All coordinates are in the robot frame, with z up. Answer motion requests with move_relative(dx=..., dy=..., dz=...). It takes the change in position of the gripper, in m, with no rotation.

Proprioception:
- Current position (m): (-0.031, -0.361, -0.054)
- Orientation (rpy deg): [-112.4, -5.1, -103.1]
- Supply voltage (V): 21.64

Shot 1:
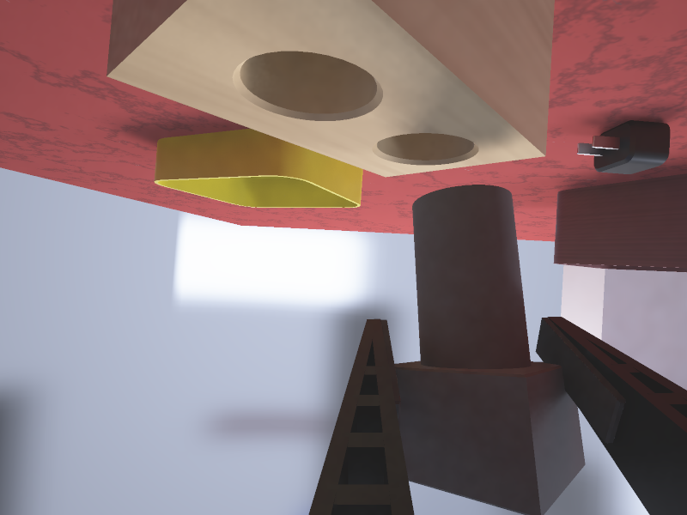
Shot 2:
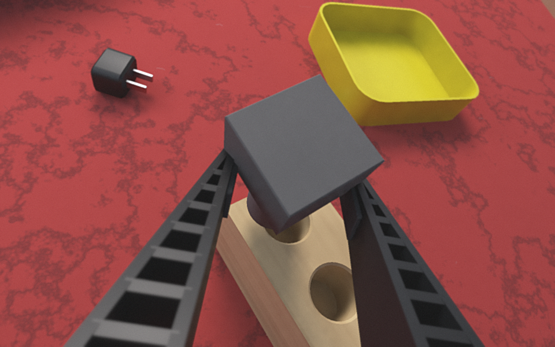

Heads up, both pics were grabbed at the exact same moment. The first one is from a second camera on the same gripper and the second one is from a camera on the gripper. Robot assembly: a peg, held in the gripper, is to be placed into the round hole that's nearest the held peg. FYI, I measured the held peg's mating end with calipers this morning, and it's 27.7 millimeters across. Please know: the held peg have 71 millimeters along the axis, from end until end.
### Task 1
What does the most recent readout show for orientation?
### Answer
[-112.4, -5.1, -103.1]

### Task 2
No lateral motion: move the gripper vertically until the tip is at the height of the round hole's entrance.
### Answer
move_relative(dx=0.000, dy=0.000, dz=-0.015)
